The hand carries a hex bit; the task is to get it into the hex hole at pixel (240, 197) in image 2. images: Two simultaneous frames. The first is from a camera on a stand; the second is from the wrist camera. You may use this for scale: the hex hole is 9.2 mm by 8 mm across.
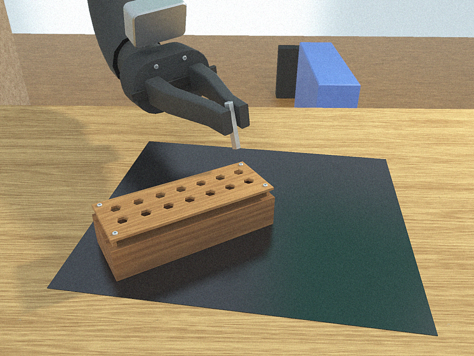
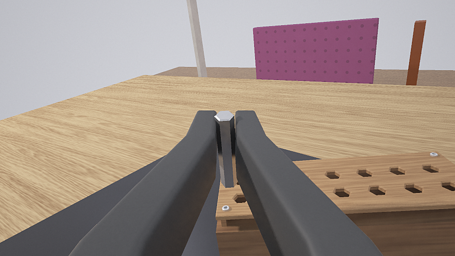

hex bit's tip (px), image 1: (236, 148)
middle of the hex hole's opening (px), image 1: (238, 171)
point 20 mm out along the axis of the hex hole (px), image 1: (238, 152)
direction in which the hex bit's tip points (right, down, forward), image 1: [0.17, 0.91, 0.38]
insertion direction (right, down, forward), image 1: [-0.01, 0.85, 0.53]
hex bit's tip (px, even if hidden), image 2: (229, 182)
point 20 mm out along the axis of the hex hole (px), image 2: (237, 169)
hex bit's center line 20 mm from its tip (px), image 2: (227, 155)
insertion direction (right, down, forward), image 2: [0.12, 0.91, 0.39]
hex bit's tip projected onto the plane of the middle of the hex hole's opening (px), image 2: (233, 210)
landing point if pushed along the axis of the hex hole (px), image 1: (236, 165)

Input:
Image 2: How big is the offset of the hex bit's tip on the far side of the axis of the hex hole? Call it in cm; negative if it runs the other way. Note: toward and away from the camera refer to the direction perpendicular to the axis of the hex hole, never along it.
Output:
-1.0

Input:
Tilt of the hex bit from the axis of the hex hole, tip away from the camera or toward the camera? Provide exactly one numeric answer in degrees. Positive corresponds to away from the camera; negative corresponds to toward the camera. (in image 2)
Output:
+13

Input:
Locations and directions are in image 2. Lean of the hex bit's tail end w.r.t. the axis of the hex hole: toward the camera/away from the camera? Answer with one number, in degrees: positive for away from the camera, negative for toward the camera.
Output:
-13

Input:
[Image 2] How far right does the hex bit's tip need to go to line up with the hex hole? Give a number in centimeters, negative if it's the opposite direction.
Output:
+0.5

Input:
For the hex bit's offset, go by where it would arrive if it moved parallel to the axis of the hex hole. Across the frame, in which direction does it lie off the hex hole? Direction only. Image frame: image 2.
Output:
left
